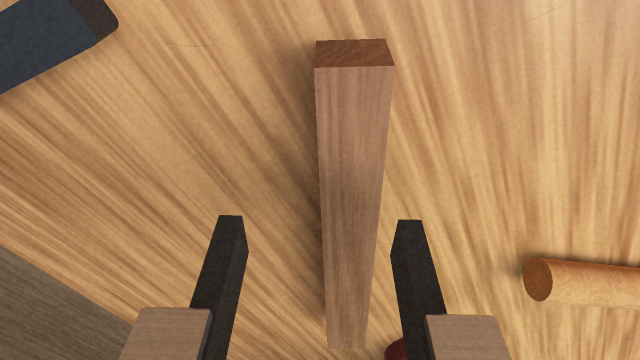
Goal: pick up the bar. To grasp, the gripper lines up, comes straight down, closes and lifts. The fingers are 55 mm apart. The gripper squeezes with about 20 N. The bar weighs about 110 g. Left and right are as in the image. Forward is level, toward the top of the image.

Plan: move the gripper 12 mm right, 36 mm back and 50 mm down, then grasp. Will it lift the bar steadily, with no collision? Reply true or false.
true

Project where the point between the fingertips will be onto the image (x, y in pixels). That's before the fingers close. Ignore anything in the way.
[344, 207]

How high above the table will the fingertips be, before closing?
11 mm
